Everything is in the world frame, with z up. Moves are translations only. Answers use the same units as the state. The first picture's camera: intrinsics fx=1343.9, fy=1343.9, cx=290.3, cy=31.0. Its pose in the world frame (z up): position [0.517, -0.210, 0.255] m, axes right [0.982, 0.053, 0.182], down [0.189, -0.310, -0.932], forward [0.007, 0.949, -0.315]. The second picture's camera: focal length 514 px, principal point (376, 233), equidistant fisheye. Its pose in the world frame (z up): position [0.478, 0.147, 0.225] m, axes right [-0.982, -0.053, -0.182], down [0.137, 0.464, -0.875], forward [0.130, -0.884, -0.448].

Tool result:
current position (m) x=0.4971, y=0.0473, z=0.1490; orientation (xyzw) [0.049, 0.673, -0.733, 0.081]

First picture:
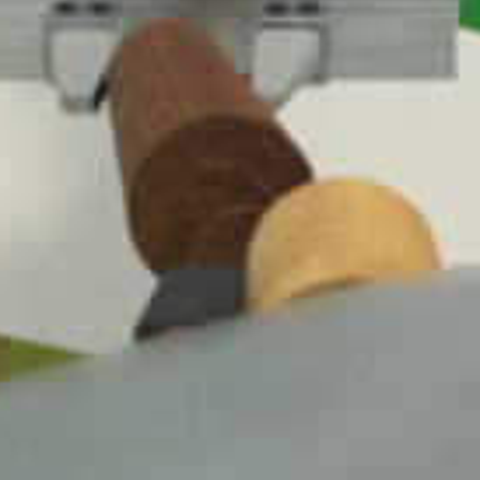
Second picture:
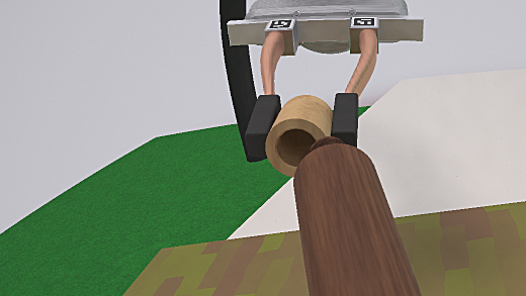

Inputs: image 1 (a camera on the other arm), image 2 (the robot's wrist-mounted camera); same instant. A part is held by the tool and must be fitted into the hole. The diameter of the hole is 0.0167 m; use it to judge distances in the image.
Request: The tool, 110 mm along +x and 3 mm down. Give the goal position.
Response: x=0.6071, y=0.0473, z=0.1460
